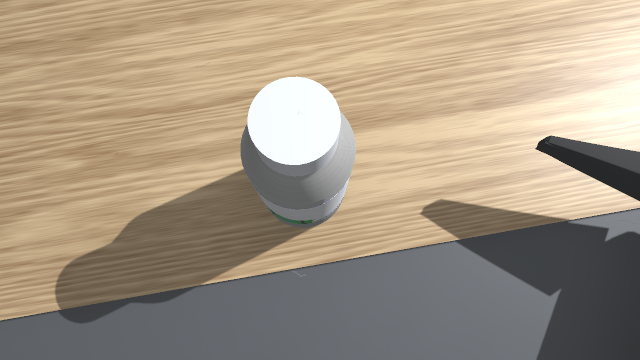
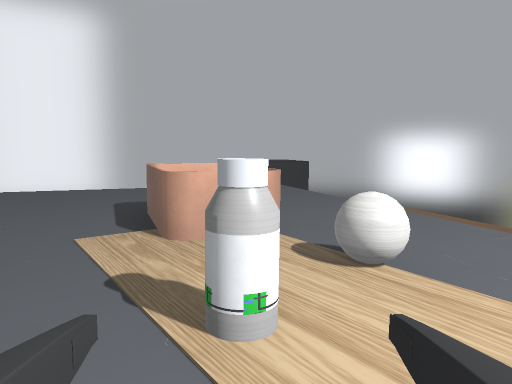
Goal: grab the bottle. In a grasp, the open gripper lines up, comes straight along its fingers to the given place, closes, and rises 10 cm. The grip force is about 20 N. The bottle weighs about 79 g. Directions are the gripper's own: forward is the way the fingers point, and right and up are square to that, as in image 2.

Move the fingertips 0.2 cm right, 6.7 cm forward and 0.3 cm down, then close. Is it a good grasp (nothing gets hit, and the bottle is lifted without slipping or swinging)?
No.

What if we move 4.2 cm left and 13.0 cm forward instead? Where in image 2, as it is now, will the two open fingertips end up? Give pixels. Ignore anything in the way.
(111, 234) and (254, 235)

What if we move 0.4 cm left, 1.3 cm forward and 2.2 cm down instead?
(103, 366) and (363, 365)
